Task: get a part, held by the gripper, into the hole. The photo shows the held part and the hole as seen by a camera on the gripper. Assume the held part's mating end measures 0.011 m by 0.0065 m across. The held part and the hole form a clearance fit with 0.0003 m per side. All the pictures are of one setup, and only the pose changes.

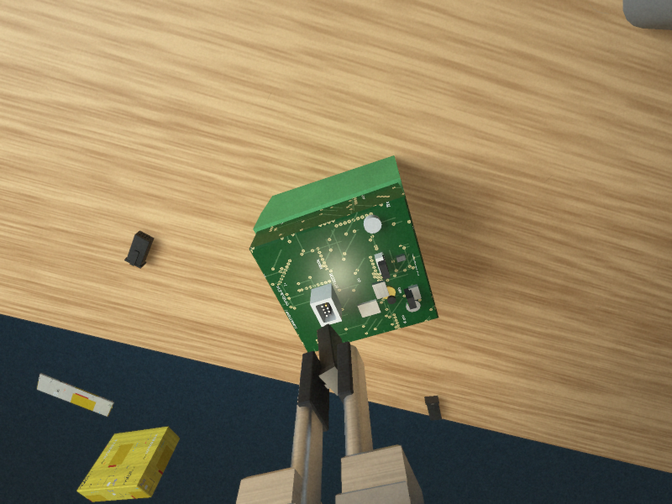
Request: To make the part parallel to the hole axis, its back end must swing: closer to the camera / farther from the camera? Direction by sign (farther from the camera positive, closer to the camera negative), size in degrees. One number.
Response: 5.5
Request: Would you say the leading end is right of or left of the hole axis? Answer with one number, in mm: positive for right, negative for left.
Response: 1.6
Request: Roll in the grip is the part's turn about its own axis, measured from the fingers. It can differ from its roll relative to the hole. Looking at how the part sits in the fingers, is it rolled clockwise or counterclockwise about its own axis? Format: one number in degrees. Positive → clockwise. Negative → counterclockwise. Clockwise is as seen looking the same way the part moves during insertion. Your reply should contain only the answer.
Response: -12.7
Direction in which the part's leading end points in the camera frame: [-0.11, -0.40, 0.91]
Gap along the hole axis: 15.3 mm

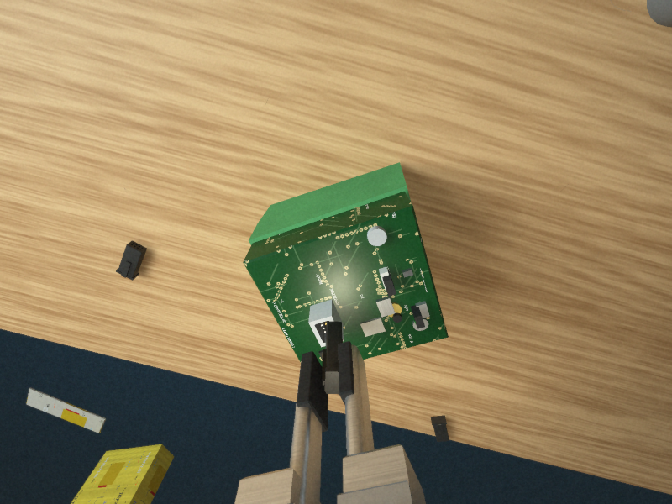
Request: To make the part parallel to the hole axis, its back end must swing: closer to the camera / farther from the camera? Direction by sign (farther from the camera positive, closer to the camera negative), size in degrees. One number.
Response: -2.8
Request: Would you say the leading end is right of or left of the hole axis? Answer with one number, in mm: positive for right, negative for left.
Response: 3.2
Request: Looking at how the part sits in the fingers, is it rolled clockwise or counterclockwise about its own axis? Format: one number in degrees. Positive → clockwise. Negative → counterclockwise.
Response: 23.4
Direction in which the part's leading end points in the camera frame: [-0.02, -0.51, 0.86]
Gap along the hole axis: 0.6 mm

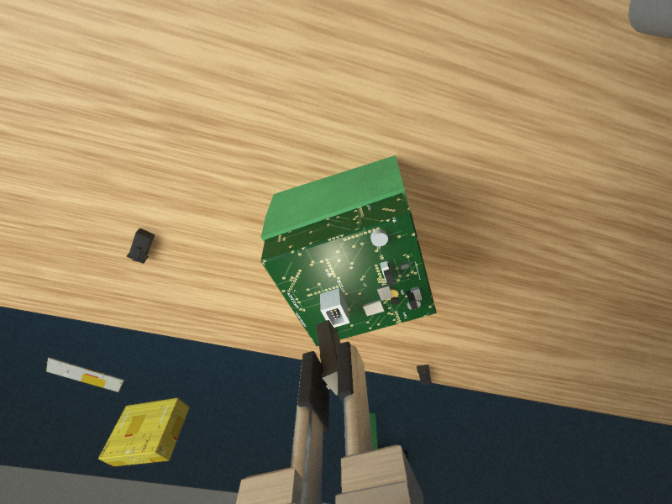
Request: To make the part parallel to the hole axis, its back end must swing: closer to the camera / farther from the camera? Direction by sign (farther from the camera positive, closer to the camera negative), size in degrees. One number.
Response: 4.8
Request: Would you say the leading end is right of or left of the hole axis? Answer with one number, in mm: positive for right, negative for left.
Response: -4.3
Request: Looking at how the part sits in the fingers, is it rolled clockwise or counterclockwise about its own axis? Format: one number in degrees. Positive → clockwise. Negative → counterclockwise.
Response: -3.8
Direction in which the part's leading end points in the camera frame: [-0.17, -0.52, 0.83]
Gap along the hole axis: 21.6 mm

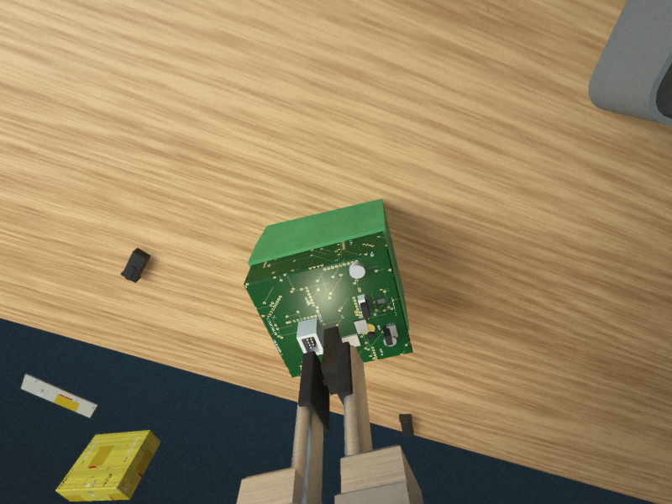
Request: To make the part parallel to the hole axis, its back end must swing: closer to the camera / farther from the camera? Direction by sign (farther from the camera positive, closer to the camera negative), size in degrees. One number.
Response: 11.5
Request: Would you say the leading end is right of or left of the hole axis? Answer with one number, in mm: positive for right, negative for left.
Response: 10.9
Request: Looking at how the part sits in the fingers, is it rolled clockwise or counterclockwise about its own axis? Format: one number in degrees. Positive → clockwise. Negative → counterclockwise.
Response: 4.2
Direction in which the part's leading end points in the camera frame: [-0.02, -0.31, 0.95]
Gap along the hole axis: 19.2 mm

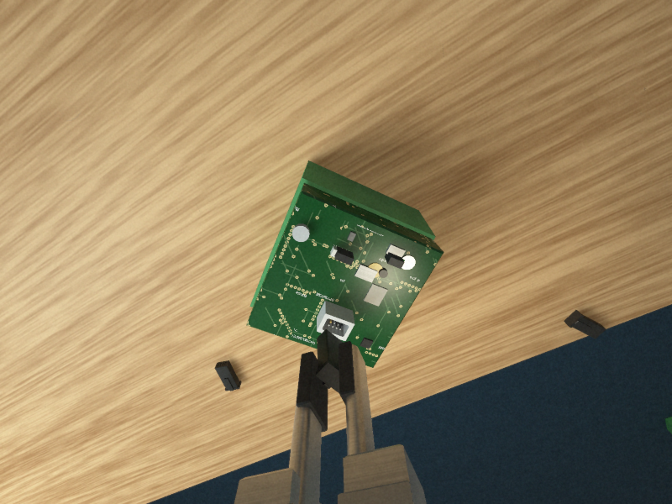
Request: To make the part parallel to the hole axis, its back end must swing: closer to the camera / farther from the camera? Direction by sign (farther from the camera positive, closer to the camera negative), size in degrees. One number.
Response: 7.9
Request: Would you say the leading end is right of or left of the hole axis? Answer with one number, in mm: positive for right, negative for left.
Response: -2.7
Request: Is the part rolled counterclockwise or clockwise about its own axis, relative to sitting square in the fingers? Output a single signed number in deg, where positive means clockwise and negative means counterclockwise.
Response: -28.2
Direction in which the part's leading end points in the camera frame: [-0.07, -0.25, 0.97]
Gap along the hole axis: 11.2 mm

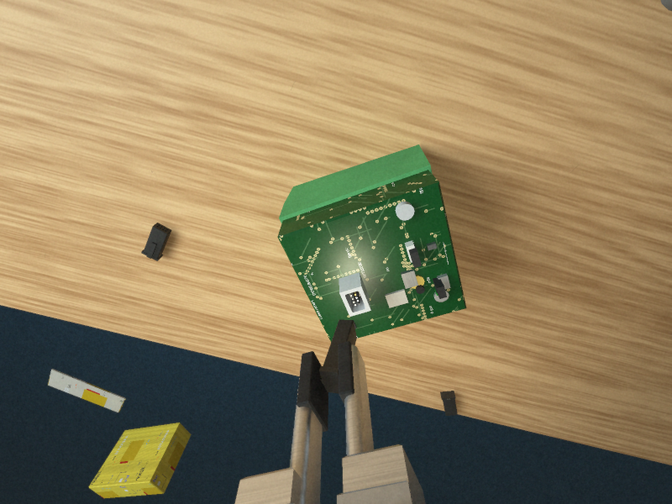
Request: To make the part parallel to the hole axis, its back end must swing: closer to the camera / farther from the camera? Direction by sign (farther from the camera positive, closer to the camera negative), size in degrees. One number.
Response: -3.8
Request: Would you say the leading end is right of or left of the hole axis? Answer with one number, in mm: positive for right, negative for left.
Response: -4.2
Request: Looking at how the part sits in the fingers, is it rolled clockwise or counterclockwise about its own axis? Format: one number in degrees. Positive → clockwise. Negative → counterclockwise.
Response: 9.7
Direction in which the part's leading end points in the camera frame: [0.26, -0.55, 0.80]
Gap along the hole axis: 16.2 mm

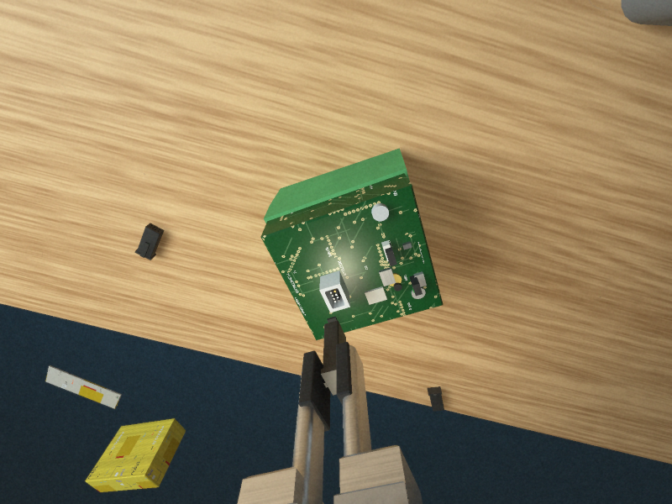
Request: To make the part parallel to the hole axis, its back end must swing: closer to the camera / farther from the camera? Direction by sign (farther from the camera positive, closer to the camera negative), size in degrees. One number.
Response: 0.0
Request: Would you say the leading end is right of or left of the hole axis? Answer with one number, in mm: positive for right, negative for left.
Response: 0.0
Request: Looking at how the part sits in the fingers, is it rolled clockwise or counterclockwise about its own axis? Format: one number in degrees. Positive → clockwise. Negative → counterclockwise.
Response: 0.0
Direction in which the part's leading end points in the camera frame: [-0.01, -0.49, 0.87]
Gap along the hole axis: 22.9 mm
